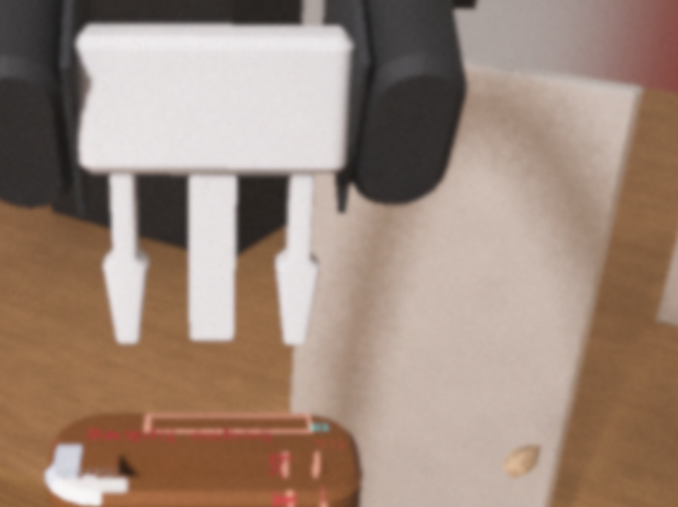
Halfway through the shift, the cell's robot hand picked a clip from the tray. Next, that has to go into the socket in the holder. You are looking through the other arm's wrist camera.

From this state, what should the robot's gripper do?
Shift the clip 1.3 mm to the right and 3.5 mm toward the viewer. Then guide it straight in.
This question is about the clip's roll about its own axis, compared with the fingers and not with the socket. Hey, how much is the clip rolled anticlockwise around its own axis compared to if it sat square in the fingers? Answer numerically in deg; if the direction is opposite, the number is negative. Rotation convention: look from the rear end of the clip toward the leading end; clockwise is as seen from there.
-2
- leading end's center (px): [211, 334]
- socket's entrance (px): [221, 464]
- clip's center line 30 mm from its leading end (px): [213, 74]
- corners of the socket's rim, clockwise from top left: [119, 452], [323, 452], [327, 476], [116, 476]
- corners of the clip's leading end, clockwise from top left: [120, 326], [303, 327], [305, 343], [117, 341]
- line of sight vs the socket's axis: 58 deg
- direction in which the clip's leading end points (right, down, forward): [0.00, 0.83, 0.56]
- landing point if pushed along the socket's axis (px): [211, 449]
